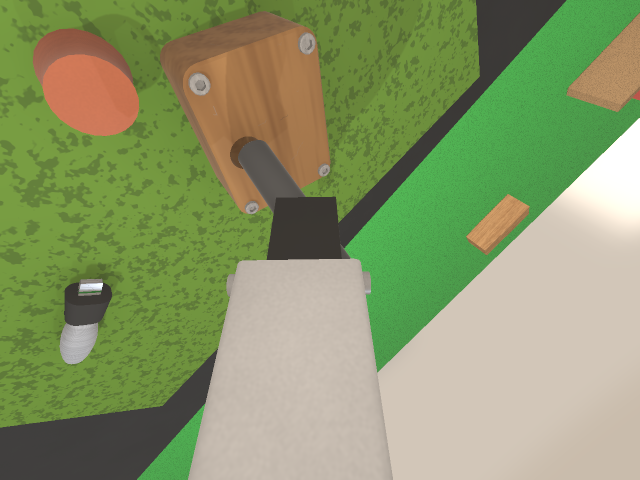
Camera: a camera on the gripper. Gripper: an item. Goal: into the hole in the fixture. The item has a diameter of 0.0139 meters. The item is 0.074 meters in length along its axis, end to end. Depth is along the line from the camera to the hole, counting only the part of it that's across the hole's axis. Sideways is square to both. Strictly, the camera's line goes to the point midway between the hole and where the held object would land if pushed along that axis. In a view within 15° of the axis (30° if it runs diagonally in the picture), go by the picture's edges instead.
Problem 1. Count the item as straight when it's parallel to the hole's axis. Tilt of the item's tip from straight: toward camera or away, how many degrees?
Toward, 15.3°

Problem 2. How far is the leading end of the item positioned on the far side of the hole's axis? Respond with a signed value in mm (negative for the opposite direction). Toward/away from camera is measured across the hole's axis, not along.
-1
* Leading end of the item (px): [251, 151]
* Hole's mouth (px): [246, 153]
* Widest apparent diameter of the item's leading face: 25 px
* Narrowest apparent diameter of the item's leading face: 17 px
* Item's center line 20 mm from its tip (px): [275, 185]
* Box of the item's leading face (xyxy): [240, 140, 263, 160]
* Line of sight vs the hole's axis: 34.3°
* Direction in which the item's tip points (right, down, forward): [-0.55, -0.77, 0.33]
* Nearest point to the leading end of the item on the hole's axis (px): [249, 155]
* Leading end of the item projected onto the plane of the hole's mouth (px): [249, 148]
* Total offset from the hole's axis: 2 mm
